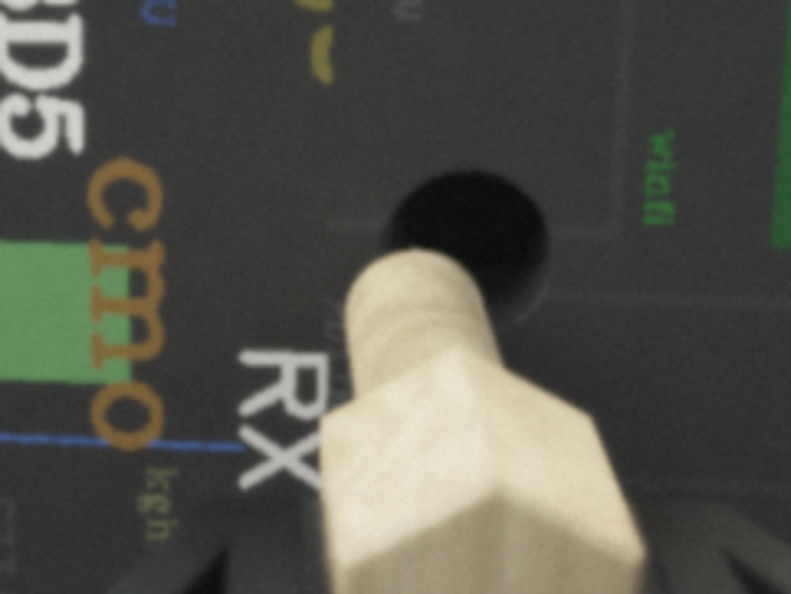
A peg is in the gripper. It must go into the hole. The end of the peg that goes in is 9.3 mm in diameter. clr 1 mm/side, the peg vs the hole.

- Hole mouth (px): [467, 254]
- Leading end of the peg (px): [413, 316]
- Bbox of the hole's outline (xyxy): [384, 172, 551, 334]
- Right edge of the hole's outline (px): [551, 256]
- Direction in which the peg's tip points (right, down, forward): [-0.03, -0.36, 0.93]
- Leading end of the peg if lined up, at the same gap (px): [467, 257]
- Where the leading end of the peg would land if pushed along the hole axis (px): [414, 312]

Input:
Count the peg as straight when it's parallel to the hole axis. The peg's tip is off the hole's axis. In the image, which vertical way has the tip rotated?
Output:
Up

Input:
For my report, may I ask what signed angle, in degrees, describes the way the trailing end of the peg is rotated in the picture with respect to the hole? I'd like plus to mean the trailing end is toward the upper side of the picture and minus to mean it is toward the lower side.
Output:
-5°

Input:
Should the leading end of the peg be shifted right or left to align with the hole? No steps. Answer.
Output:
Right

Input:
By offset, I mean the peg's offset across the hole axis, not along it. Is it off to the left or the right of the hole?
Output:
left

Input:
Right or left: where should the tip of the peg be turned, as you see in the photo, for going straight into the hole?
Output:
right

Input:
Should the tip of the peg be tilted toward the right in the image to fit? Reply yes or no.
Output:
yes

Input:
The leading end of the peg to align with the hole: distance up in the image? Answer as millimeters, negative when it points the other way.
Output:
4

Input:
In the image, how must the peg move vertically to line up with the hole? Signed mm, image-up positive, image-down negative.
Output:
+4 mm
